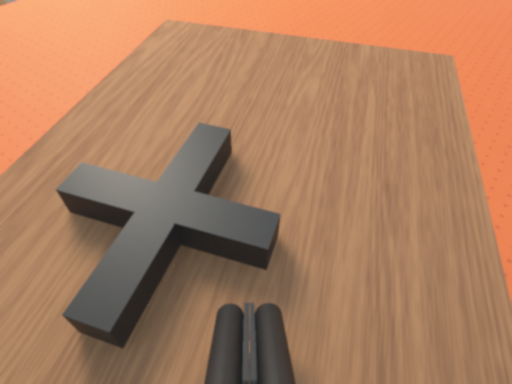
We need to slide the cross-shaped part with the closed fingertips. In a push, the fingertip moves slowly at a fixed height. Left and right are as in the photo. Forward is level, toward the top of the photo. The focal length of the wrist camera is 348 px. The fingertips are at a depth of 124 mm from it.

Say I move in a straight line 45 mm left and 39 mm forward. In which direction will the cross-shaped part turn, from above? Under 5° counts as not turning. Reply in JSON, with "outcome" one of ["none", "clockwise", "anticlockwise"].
{"outcome": "clockwise"}

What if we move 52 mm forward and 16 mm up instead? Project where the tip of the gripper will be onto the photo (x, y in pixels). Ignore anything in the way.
(250, 182)
